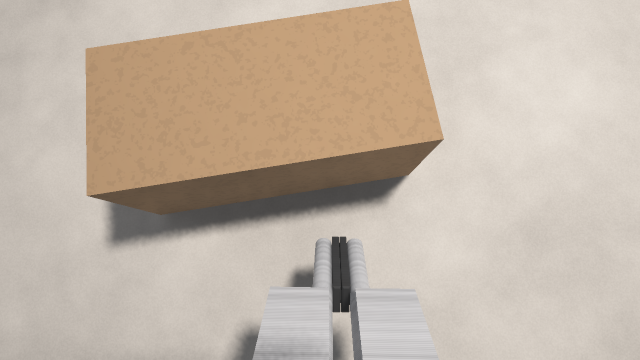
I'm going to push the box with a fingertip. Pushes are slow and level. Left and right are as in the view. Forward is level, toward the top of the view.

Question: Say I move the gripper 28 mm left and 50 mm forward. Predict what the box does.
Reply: It slides along with almost no turn.

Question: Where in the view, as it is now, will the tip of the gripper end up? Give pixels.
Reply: [264, 115]

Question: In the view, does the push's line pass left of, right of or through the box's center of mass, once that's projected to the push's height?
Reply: Through it

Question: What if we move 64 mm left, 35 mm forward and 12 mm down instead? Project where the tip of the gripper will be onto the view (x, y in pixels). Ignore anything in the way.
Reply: [182, 162]

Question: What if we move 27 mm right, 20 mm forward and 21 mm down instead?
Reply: [400, 200]
